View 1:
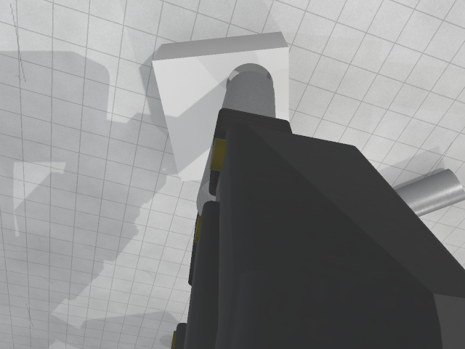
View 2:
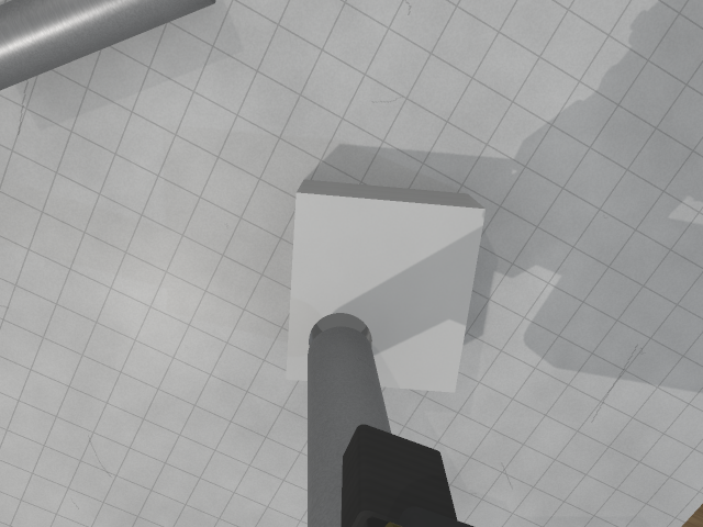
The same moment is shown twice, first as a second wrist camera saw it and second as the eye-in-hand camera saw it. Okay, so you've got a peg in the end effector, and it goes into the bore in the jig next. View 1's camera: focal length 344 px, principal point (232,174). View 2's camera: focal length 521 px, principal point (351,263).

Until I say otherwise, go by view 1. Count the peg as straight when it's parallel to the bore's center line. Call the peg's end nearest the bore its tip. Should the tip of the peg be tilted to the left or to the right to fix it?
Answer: The tip should be tilted to the left.
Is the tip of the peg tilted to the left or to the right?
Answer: The tip is tilted to the right.
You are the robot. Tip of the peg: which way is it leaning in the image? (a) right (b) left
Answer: a
